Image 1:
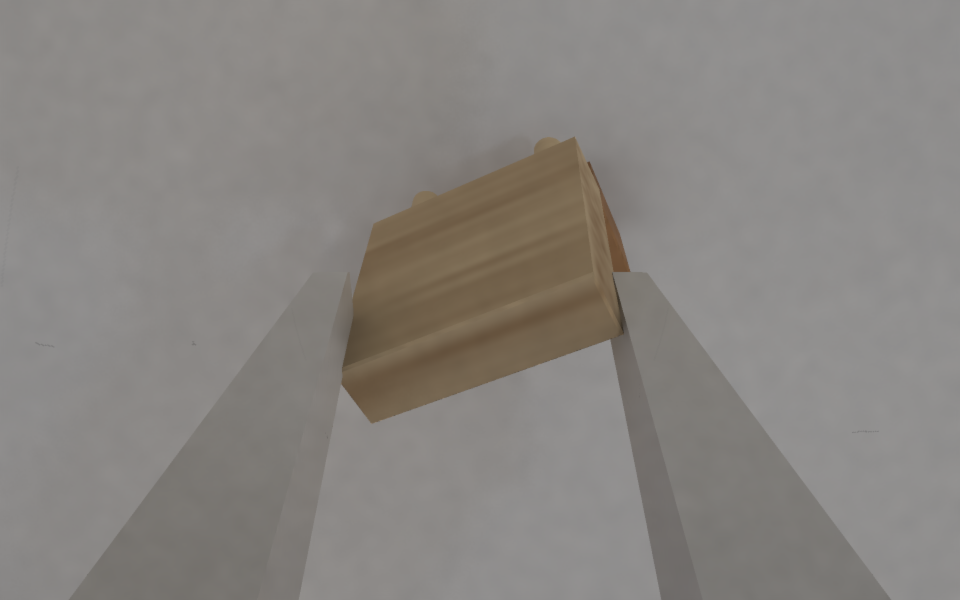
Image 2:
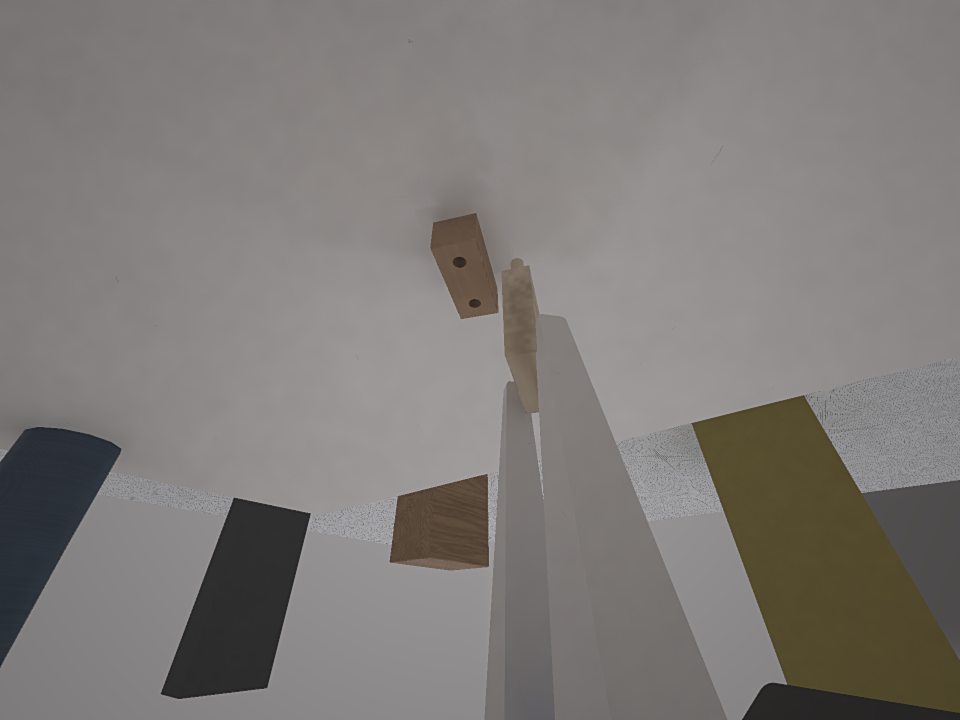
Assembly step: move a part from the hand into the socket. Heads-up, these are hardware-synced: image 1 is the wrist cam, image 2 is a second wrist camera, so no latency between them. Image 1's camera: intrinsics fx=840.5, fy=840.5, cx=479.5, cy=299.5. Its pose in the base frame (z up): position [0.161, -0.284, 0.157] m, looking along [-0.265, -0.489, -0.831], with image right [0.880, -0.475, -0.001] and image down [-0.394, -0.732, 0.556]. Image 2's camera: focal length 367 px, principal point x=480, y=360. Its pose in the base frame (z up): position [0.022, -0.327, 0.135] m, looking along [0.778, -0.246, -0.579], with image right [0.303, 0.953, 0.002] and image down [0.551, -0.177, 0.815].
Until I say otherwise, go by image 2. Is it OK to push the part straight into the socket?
No. Swing the part's tail end 2° to the far side, pivoting on its tip. Shift the part 23.4 mm left. Then slide it straight in.
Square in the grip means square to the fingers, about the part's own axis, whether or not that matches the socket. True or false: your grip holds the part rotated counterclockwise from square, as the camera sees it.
True
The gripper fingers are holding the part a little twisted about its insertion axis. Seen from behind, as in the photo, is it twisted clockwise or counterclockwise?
Counterclockwise
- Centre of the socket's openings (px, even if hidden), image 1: x=512, y=278
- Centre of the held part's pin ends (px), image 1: x=486, y=176
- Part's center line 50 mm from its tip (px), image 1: x=474, y=348
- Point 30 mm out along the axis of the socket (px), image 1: x=518, y=374
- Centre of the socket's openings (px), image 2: x=467, y=284
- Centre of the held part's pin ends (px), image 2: x=522, y=285
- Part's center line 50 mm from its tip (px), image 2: x=531, y=382
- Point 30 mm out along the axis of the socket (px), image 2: x=466, y=338
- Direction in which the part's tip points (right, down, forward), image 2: [0.01, -0.79, 0.61]
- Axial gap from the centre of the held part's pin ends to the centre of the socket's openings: 1.7 mm
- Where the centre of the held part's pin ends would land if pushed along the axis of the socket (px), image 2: x=522, y=282
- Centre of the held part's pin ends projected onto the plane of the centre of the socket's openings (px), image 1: x=486, y=172
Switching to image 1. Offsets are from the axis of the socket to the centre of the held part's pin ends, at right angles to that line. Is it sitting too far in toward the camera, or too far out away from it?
Too far in toward the camera
